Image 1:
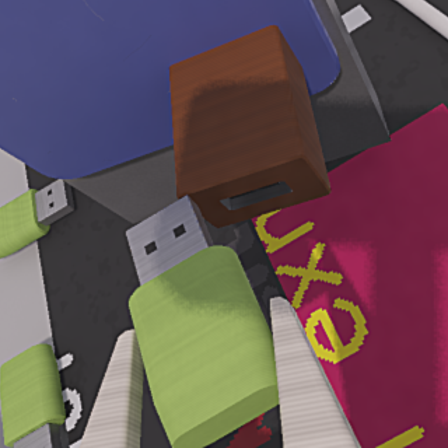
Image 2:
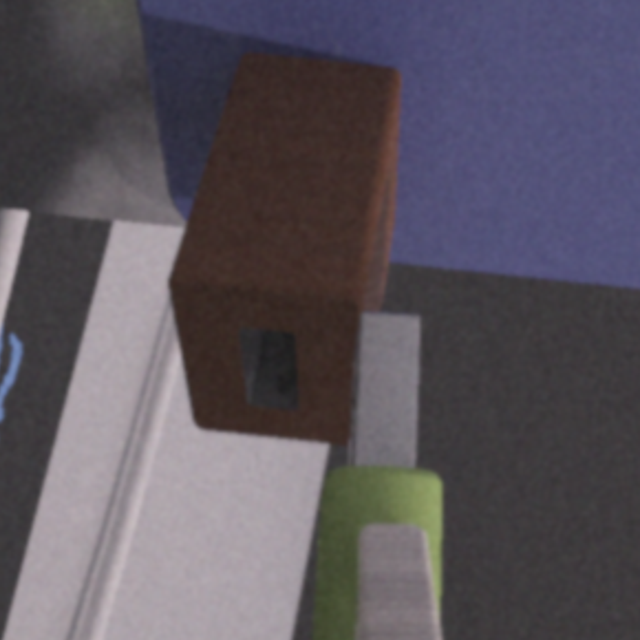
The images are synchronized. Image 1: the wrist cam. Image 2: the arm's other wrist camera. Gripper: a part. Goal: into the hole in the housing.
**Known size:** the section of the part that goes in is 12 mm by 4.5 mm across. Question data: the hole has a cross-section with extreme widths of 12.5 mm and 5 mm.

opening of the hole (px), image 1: [256, 196]
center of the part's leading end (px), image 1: [162, 218]
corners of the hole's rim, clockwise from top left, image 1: [218, 200], [283, 180], [293, 191], [230, 210]
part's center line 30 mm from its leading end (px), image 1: [222, 391]
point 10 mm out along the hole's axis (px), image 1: [264, 248]
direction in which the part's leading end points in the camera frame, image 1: [-0.35, -0.63, 0.70]
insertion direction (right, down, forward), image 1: [-0.11, -0.81, 0.58]
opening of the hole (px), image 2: [270, 370]
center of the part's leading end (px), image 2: [385, 336]
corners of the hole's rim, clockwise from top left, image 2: [238, 326], [295, 332], [299, 411], [247, 405]
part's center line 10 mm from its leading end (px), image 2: [379, 462]
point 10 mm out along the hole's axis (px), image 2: [248, 467]
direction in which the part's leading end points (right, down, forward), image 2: [0.02, -0.90, 0.43]
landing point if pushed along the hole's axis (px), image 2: [391, 292]
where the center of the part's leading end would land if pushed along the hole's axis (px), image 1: [161, 194]

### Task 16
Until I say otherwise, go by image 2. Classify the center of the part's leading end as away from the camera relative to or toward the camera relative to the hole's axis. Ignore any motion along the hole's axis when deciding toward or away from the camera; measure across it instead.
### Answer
toward

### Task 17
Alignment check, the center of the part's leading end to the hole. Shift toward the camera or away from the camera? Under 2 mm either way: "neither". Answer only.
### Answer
away

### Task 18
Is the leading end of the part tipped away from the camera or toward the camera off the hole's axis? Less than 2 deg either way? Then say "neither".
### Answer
toward

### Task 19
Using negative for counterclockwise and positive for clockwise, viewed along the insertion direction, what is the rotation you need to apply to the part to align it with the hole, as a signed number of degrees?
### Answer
-4°

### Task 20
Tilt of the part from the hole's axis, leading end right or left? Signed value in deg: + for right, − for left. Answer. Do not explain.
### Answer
-7

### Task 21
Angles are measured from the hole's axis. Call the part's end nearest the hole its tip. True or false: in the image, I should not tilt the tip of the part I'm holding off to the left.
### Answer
True

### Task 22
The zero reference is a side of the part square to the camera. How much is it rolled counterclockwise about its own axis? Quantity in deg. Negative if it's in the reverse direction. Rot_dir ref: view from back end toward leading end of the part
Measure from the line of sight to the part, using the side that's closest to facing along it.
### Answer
-3

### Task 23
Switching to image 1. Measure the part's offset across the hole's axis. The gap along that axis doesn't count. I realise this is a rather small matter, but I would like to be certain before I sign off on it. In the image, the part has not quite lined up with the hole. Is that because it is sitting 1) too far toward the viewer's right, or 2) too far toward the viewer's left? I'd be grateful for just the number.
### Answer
2

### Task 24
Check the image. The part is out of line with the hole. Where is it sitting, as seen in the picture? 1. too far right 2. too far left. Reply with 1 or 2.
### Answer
2
